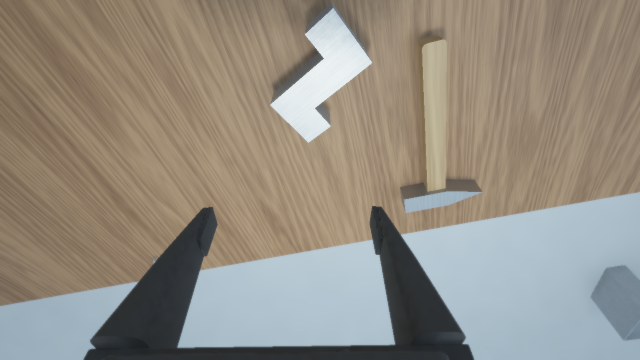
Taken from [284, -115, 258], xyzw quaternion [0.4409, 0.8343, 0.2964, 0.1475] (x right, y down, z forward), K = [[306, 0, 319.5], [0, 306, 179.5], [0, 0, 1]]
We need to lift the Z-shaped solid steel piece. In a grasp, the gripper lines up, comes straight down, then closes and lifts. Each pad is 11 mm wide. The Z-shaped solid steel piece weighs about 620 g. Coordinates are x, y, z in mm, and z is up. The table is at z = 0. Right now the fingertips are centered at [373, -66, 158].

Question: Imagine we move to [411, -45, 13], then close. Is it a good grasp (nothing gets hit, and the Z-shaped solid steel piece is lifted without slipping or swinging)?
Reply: No.

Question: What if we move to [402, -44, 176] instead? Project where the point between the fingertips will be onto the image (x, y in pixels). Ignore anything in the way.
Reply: [300, 295]

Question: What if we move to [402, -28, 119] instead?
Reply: [323, 222]

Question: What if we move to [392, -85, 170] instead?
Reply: [232, 243]

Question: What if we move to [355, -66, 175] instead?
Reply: [315, 219]

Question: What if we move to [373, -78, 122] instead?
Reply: [278, 159]

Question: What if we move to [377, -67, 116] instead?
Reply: [293, 166]

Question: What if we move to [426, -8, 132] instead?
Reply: [327, 267]

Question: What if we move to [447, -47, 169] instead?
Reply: [254, 317]
